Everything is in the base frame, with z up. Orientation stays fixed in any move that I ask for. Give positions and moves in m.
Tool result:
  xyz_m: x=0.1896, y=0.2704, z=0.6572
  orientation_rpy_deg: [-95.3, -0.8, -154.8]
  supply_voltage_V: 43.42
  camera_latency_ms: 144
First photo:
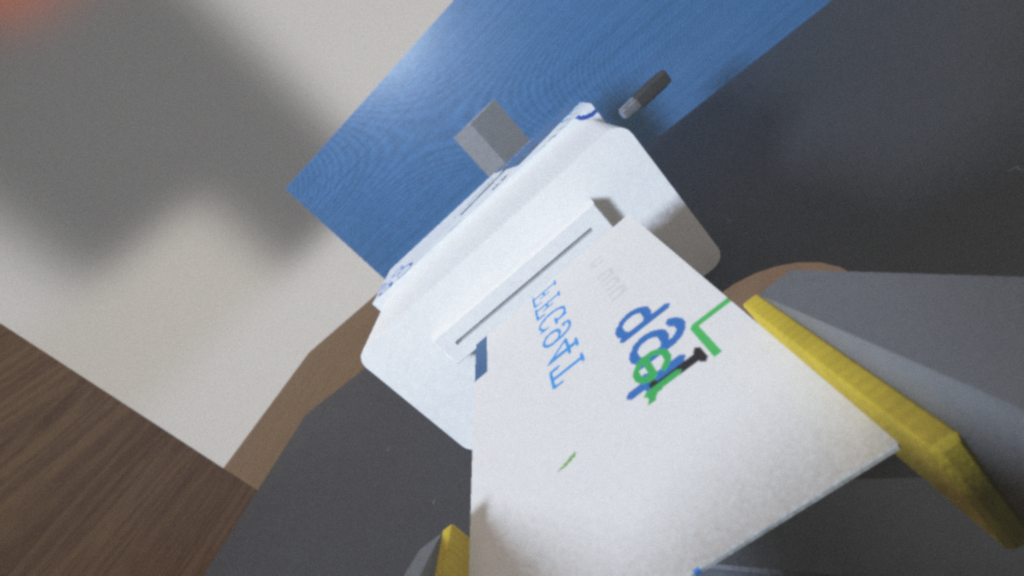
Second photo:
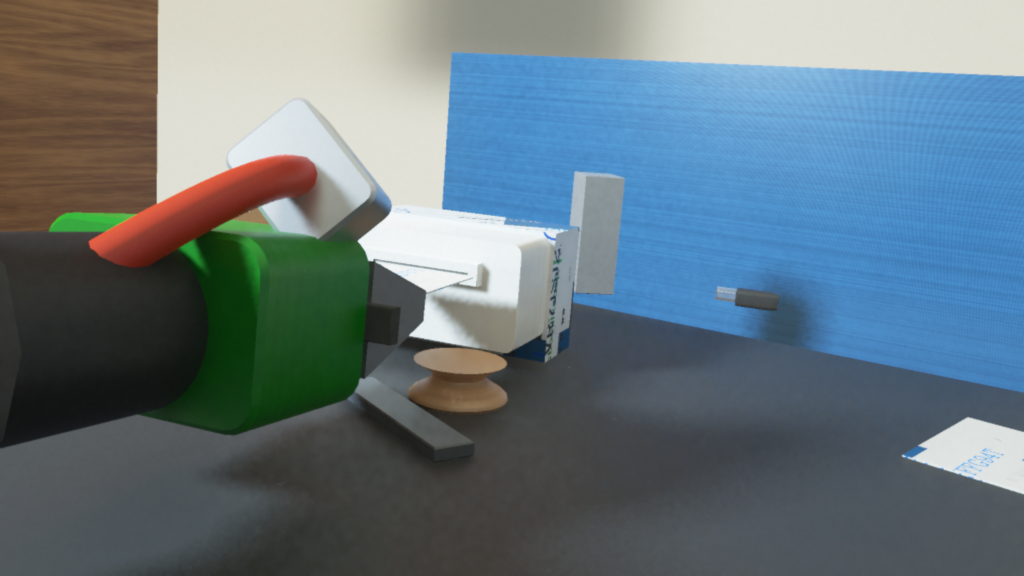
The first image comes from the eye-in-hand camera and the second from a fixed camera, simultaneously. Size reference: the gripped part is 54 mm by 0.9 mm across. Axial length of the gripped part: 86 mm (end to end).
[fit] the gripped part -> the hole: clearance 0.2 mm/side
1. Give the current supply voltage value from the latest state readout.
43.42 V
